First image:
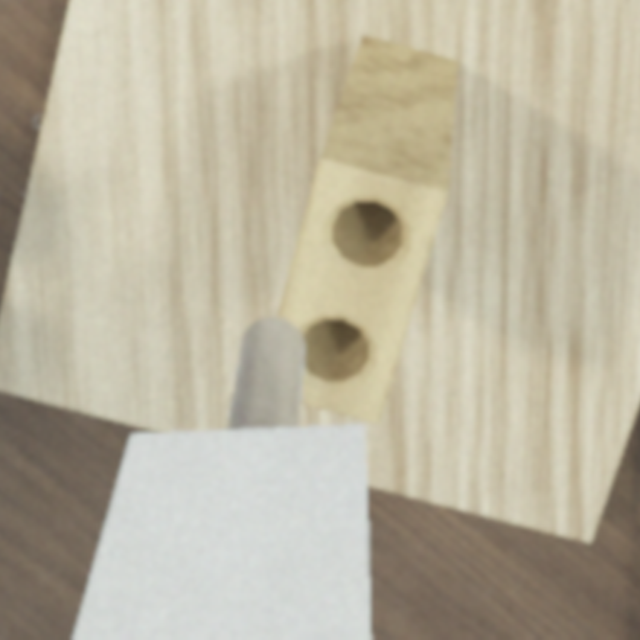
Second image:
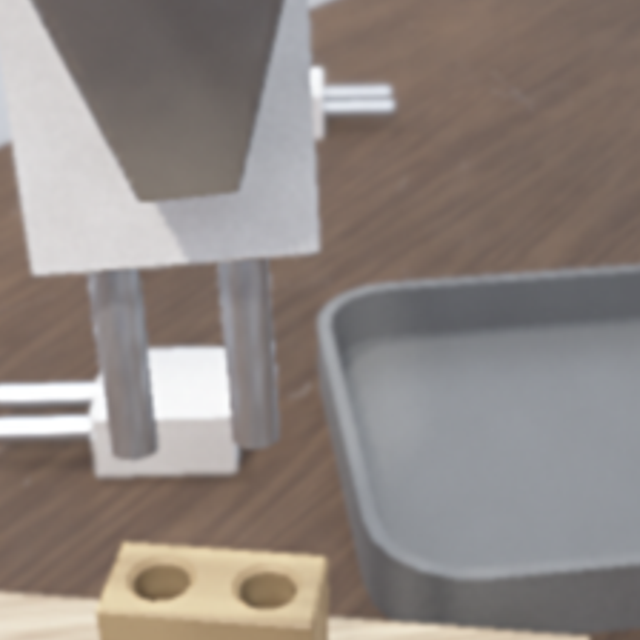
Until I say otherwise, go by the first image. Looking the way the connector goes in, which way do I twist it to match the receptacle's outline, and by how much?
Clockwise, 15°
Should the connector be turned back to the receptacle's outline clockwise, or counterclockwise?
clockwise
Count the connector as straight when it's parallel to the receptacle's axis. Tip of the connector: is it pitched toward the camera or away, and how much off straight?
Away, 2°
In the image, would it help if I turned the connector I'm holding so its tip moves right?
Yes
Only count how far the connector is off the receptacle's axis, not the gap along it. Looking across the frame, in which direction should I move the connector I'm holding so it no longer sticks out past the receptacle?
To the right.
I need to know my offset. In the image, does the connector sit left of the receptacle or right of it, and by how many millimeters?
Left of it, 3.5 mm
